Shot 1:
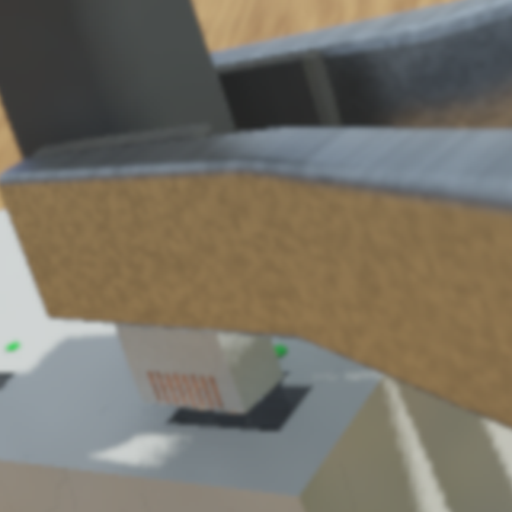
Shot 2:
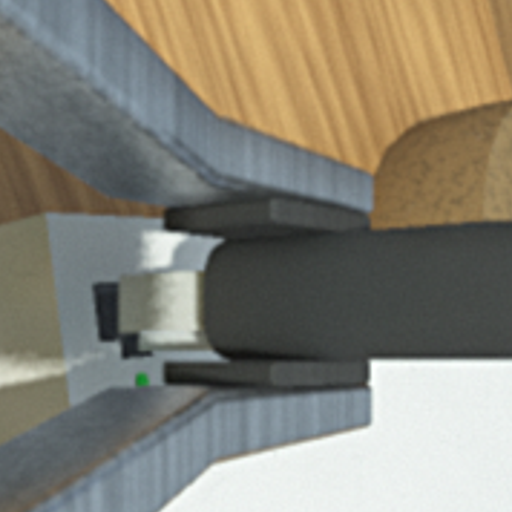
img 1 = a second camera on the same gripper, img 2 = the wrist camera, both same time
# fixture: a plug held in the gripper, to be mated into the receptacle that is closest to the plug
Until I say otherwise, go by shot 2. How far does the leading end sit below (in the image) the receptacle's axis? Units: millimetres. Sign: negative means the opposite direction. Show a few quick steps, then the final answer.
Leading end at (152, 305), receptacle at (131, 310)
Gap along the axis ≈ 1.8 mm
Pushed straight in, it lands at (142, 307)
Its miss has a component of 1.6 px toward the top of the picture
Scale that way ≈ 8.24 px/mm
Offset = 1.6 / 8.24 = 0.2 mm
=> -0.2

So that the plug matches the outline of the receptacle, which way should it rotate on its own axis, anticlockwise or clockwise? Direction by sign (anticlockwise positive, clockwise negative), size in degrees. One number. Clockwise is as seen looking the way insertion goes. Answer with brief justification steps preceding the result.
Across its leading end, its midline runs from (152, 269) to (152, 341)
Matched to the receptacle, that would run from (151, 269) to (154, 341)
So it's rolled about 4° clockwise
=> 4

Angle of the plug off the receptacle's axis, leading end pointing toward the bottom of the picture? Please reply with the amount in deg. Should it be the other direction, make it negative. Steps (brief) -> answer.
Leading end at (152, 305)
30 mm back along its center line: (361, 297)
If it were straight, that would be at (358, 266)
The difference has a component of 31.2 px toward the bottom of the picture
At about 9.45 px/mm, that's 31.2 / 9.45 = 3.3 mm
Its tail end leans asin(3.3 / 30) = 6° that way, so its leading end points toward the top of the picture
=> -6

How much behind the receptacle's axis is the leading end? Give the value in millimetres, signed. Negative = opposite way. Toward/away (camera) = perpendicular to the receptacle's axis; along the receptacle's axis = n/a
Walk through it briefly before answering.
Shot 2: leading end at (152, 305), receptacle at (131, 310)
Shot 1: leading end at (211, 392), receptacle at (237, 405)
Let g be the gap along the axis, d the offset away from shot 2's camera, and s the offset downward in shot 2
s ≈ -0.2 mm
In shot 2 it looks 2.6 mm out along the axis: 0.72 g + 0.69 d = 2.6
In shot 1 it looks -1.6 mm across the axis (right is positive): -0.83 d + 0.56 s = -1.6
Solving: g = 1.9 mm, d = 1.8 mm
=> 1.8

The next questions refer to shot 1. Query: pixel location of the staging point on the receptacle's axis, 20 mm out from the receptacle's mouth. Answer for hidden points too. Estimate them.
(160, 232)

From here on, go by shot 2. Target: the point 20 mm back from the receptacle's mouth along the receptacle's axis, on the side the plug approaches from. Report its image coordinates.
(261, 286)

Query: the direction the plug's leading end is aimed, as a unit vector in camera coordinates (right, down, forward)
[-0.82, 0.01, 0.57]

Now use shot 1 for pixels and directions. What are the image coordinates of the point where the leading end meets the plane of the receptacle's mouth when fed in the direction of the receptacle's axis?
(218, 406)

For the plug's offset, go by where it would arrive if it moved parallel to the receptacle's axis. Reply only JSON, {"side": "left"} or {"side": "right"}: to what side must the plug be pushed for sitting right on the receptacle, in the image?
{"side": "right"}
